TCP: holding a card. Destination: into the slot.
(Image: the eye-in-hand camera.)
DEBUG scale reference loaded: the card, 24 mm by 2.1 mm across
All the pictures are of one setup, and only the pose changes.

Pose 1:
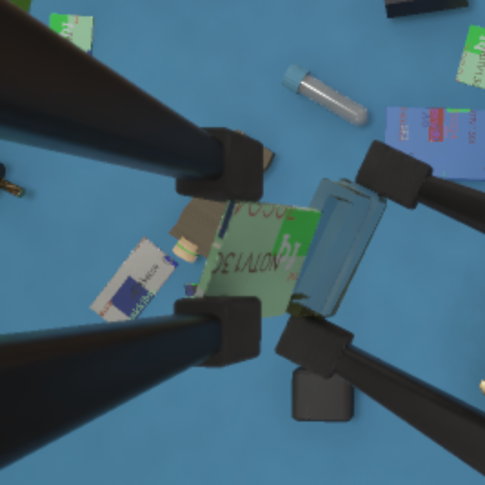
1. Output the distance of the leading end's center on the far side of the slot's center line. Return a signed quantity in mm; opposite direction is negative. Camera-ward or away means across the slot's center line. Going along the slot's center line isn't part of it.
1.1
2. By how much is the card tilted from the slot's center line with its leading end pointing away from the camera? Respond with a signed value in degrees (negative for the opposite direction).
-9
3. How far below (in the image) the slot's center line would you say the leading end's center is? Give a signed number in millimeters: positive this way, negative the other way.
3.2
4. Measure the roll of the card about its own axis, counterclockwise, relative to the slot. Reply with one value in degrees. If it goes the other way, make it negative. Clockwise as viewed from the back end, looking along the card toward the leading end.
3
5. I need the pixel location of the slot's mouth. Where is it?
(310, 247)
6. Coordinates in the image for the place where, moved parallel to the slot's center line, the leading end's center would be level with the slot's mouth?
(304, 262)
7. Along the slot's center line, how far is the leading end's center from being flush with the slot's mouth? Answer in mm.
3.1 mm

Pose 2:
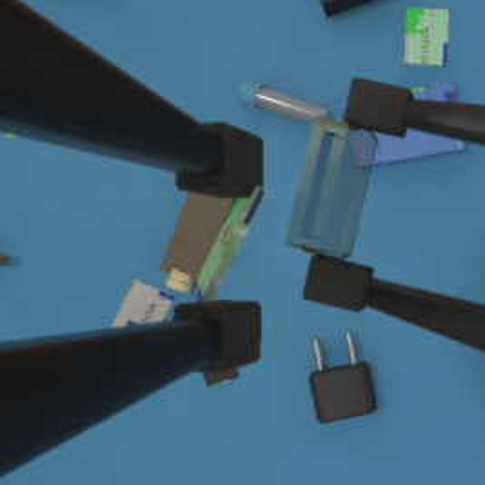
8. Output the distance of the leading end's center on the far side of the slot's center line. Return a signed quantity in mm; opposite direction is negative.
13.3
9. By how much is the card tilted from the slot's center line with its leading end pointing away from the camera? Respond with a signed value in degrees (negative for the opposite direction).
26
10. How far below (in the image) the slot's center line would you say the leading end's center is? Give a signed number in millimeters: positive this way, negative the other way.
13.6
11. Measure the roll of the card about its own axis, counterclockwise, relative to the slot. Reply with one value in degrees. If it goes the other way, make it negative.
-14
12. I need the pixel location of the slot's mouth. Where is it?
(317, 184)
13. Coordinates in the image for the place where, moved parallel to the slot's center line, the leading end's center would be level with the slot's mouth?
(251, 230)
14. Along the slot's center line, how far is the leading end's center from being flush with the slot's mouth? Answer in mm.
13.4 mm

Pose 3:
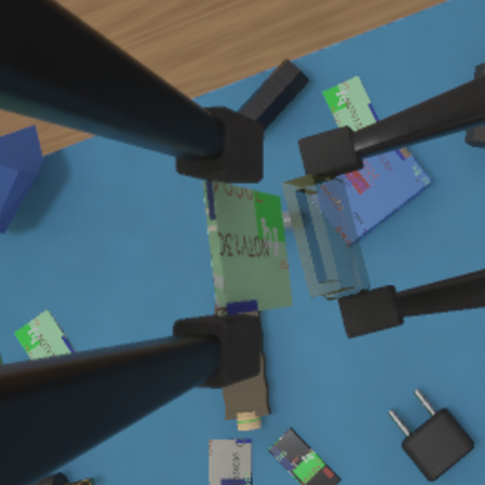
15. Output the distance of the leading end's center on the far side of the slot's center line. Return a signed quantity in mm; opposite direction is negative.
-4.0
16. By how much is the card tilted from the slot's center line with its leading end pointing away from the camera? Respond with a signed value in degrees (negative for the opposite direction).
0
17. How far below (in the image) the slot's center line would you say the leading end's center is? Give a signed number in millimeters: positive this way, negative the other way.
4.4
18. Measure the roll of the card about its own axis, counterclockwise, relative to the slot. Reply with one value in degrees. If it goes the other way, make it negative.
-8
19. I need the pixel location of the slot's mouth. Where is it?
(311, 235)
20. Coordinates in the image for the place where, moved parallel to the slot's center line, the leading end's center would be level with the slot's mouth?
(324, 254)
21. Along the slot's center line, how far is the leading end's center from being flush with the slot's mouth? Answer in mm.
28.7 mm

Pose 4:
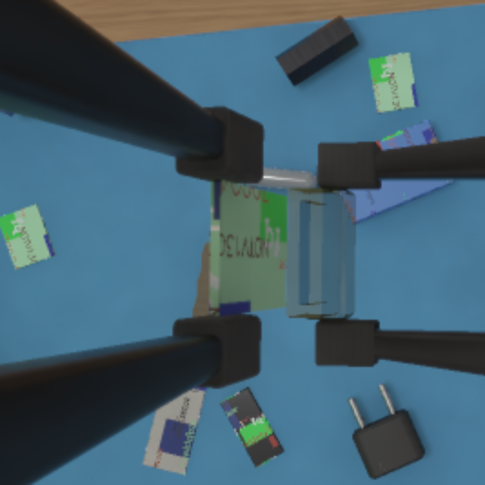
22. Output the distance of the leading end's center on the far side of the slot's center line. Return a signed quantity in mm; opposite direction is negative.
0.0
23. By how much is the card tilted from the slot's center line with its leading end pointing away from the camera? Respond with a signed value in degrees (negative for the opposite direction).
0
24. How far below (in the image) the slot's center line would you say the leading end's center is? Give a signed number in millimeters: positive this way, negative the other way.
0.0
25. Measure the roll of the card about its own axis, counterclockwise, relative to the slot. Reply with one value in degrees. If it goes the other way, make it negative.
0
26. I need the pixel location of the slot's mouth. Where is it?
(304, 252)
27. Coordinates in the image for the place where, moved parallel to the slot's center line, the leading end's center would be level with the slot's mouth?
(304, 252)
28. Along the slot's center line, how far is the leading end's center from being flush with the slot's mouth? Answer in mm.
13.9 mm

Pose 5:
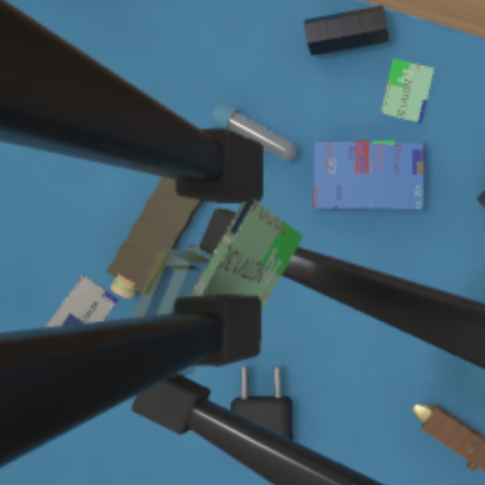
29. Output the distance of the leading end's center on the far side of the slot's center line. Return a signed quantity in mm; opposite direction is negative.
-33.9
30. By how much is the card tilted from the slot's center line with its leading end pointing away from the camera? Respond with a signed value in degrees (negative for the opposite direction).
5
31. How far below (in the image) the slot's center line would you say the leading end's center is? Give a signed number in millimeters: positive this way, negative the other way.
-5.0
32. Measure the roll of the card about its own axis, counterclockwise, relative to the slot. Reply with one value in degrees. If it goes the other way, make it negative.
-3
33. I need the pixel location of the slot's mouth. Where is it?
(150, 315)
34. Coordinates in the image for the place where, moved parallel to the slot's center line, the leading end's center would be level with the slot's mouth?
(284, 281)
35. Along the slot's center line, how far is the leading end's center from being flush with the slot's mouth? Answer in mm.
7.1 mm

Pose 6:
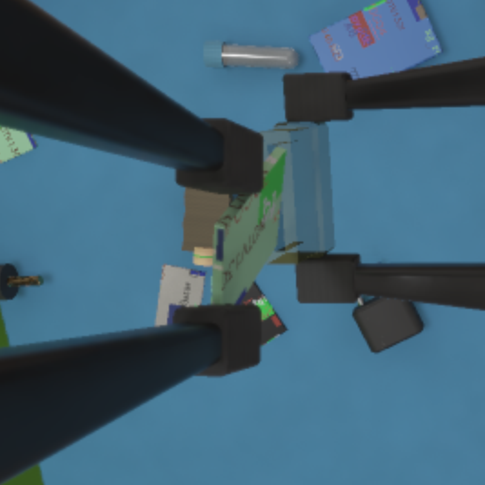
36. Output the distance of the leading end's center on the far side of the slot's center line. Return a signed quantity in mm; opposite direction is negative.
-5.0
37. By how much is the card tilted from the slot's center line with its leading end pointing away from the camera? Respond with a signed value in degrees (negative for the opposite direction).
-7
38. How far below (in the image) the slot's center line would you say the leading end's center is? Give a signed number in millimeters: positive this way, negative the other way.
-0.3
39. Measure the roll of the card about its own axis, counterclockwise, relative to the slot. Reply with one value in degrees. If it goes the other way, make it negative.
-17
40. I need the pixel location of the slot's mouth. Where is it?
(276, 199)
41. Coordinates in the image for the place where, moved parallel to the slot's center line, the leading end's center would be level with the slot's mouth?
(295, 191)
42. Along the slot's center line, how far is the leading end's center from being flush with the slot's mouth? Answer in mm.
11.1 mm

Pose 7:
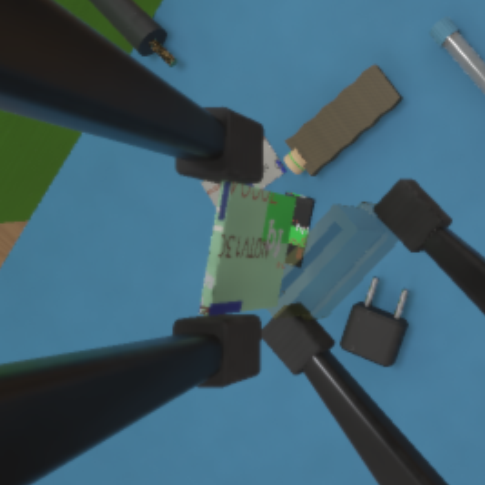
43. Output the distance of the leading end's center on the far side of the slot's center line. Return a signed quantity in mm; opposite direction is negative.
-1.7
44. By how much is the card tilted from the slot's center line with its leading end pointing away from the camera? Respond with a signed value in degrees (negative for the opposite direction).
11
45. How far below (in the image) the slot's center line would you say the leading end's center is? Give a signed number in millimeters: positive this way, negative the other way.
-2.4
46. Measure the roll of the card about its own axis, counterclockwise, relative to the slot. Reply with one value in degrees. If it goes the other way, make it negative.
36
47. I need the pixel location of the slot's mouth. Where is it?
(304, 262)
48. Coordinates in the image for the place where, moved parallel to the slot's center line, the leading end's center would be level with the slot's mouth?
(311, 252)
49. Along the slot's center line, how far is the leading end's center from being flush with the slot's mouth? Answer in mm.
12.3 mm

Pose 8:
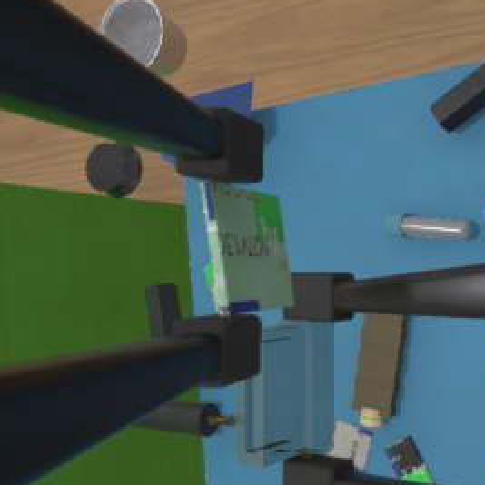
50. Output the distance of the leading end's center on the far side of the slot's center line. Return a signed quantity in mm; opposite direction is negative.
-15.4
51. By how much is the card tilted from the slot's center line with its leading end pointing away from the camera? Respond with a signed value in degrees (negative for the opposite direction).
22
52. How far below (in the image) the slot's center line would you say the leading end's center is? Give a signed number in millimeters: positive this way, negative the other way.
-31.3
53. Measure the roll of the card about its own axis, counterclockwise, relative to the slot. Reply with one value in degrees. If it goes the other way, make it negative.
10
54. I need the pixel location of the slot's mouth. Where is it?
(249, 398)
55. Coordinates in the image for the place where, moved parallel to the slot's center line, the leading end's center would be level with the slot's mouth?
(285, 251)
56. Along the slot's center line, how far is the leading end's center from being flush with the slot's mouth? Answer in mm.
1.0 mm
